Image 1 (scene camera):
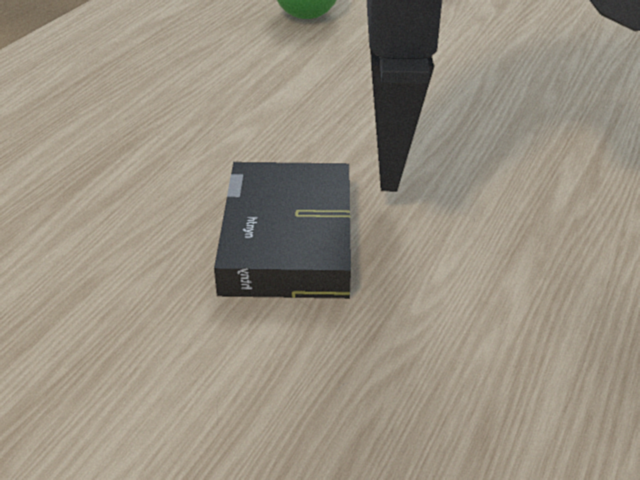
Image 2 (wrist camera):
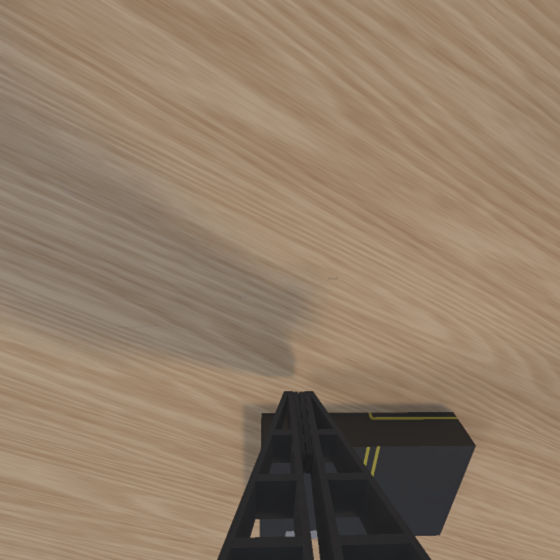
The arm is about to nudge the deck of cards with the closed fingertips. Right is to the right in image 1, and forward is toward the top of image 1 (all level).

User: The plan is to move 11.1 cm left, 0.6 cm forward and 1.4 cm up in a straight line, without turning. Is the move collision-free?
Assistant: No
